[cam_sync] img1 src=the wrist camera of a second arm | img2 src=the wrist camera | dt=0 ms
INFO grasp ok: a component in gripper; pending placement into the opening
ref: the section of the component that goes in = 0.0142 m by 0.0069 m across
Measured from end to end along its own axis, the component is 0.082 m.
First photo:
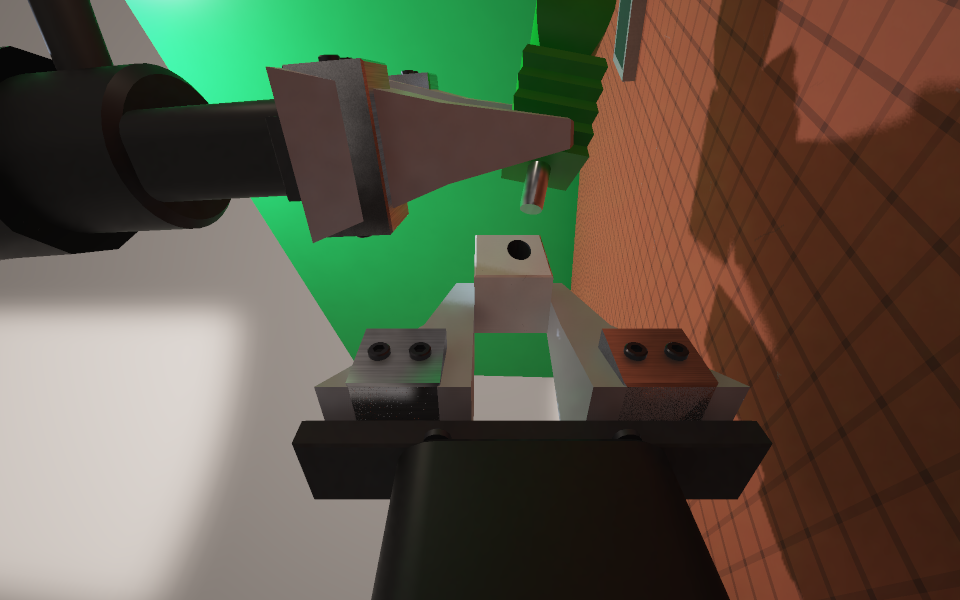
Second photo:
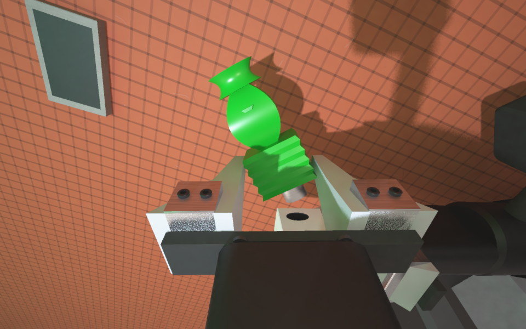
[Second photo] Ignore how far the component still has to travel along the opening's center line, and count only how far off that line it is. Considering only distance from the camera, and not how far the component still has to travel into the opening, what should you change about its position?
Move it closer to the camera
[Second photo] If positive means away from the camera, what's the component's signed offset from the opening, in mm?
+2.3 mm
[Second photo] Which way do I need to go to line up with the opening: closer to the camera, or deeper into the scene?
Closer to the camera.
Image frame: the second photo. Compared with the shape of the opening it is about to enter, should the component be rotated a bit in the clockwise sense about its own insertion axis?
No
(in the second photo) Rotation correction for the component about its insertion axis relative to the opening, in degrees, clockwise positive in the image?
-5
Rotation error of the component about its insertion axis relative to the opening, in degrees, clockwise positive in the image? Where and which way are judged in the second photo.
+5
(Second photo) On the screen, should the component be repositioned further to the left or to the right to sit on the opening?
It should be repositioned further to the right.
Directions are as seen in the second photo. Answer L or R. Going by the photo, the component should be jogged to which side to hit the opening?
R
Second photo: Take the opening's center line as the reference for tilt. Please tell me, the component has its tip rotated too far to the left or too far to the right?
Too far to the right.
